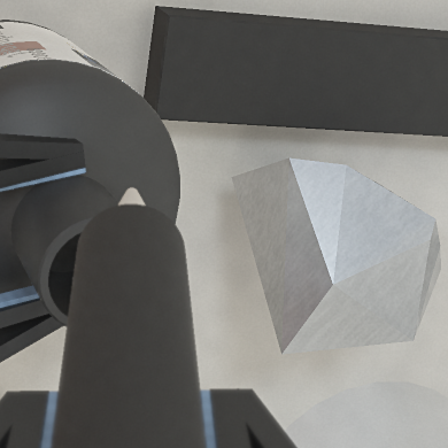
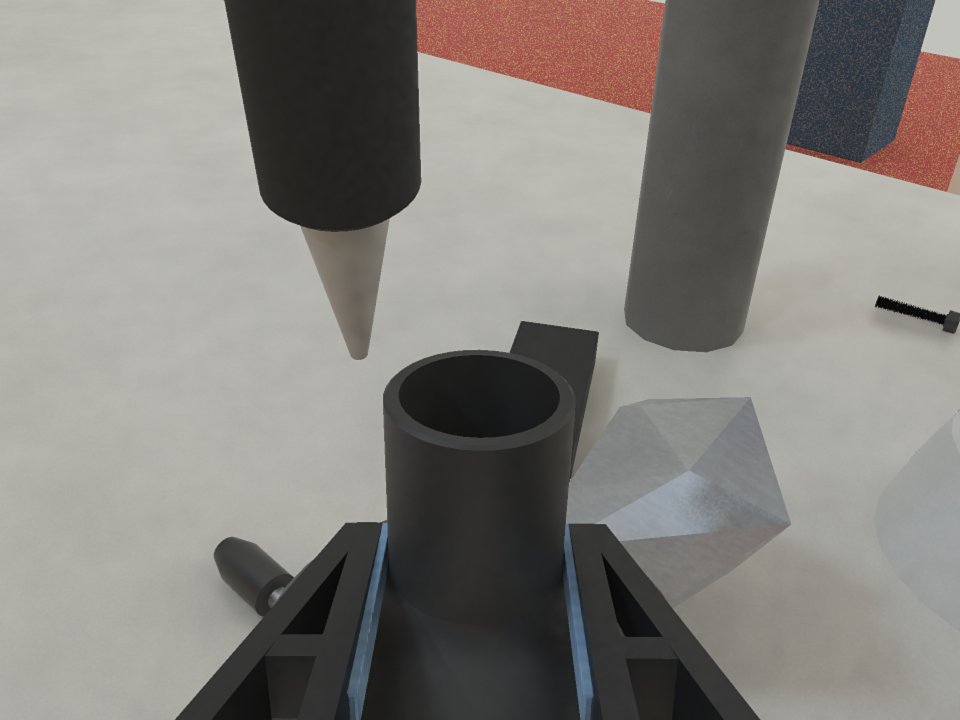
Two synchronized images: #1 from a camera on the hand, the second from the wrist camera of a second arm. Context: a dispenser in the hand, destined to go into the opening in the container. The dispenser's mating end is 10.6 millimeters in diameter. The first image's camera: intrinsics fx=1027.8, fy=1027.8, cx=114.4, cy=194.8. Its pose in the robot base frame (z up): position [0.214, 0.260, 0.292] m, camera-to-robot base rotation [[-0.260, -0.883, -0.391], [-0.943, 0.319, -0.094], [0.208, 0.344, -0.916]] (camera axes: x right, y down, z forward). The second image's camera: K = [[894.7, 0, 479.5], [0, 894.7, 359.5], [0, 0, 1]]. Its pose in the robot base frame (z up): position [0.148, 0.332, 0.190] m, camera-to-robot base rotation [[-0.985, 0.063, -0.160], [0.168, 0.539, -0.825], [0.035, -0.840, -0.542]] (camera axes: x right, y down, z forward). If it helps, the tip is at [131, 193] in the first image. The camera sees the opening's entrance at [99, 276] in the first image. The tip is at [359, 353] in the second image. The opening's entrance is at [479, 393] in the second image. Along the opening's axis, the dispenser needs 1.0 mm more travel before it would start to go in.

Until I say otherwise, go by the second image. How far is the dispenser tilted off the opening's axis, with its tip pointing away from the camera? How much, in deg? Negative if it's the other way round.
17

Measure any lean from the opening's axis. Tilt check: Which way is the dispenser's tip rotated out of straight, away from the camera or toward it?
The tip is rotated 17° away from the camera.

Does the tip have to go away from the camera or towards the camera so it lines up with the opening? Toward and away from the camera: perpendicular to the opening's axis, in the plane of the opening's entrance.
towards

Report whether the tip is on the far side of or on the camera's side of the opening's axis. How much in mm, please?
8 mm to the far side

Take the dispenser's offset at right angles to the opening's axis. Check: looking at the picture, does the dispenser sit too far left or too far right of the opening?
Too far left
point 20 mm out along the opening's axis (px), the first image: [133, 325]
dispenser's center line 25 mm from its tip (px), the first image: [131, 254]
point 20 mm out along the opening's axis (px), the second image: [483, 226]
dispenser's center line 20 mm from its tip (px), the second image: [344, 219]
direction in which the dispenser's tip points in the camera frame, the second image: [-0.02, 0.69, 0.72]
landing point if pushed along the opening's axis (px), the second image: [359, 361]
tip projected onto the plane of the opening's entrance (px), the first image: [130, 191]
